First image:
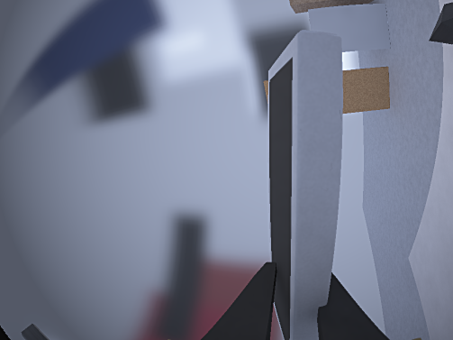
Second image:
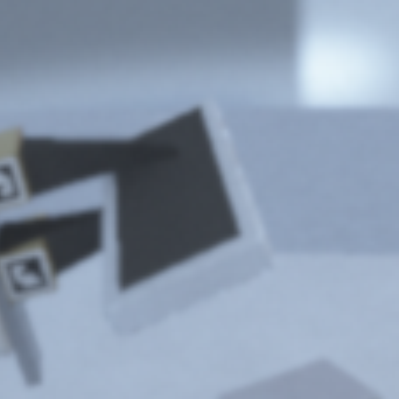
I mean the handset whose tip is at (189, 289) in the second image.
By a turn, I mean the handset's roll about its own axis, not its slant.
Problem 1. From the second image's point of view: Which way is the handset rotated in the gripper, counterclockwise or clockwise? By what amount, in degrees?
Counterclockwise, 14°

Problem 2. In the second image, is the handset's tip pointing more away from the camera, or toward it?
Toward
